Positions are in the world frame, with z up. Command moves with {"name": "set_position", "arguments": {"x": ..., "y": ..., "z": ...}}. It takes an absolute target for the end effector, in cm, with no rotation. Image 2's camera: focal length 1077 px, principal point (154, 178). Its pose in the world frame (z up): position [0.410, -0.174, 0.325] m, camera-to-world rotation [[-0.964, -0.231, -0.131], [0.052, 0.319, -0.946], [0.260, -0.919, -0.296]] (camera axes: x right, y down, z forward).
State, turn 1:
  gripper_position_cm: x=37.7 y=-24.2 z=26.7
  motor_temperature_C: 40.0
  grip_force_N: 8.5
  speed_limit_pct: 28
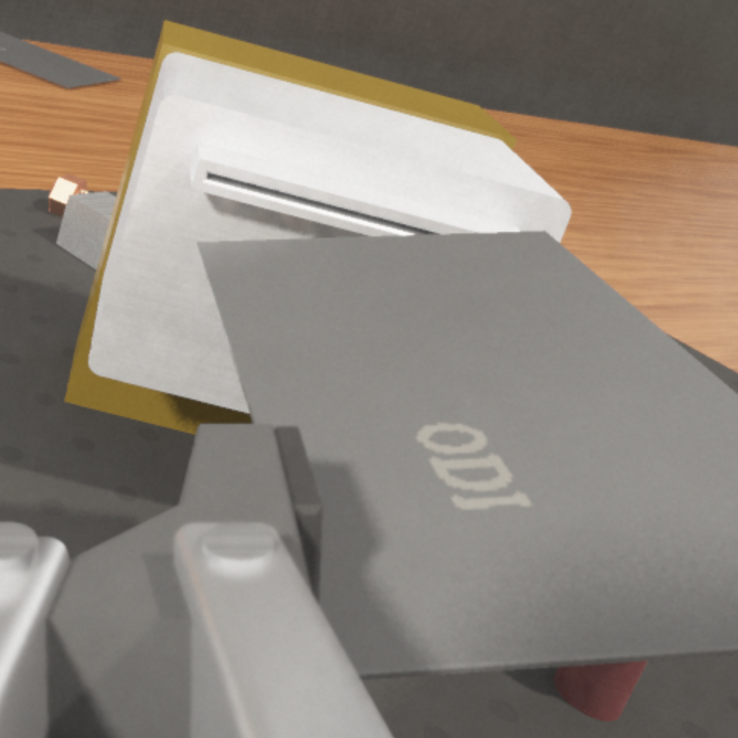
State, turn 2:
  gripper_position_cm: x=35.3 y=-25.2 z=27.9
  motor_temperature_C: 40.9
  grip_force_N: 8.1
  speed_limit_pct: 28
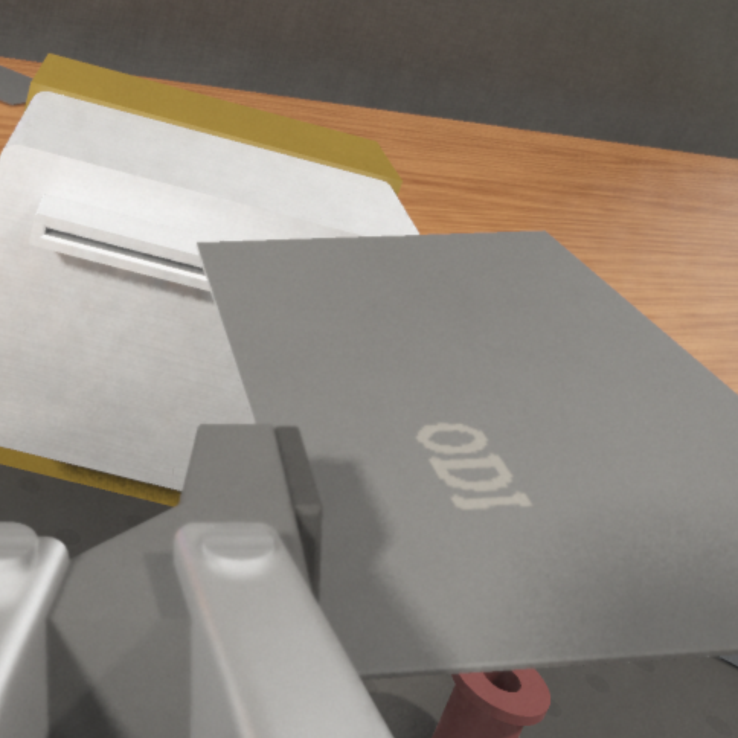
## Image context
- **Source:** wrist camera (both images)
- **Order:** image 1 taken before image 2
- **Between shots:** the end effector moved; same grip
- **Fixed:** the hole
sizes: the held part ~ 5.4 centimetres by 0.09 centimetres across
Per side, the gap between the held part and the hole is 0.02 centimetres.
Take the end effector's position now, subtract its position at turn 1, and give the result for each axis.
x=-2.4 y=-1.0 z=1.2
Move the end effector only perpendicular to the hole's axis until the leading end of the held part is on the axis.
{"name": "set_position", "arguments": {"x": 37.4, "y": -25.4, "z": 26.5}}
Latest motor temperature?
40.9 C
